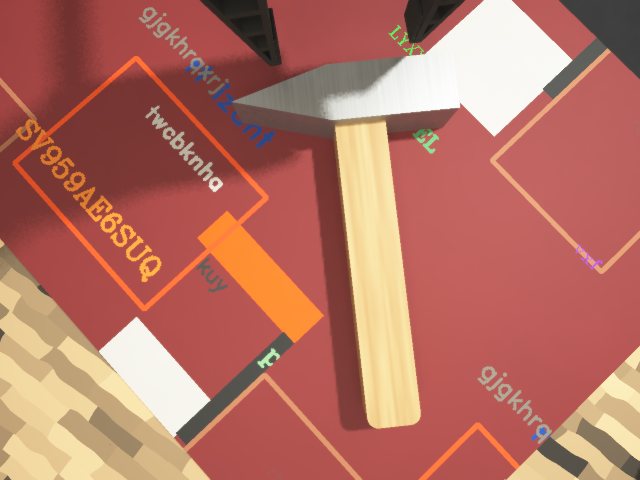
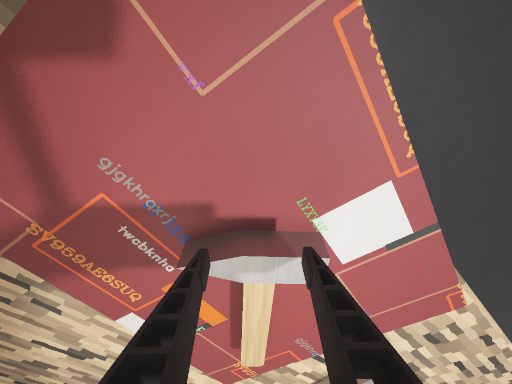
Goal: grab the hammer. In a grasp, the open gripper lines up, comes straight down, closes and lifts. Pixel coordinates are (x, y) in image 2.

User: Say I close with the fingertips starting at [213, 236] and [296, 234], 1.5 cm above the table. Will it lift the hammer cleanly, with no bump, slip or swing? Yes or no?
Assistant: No
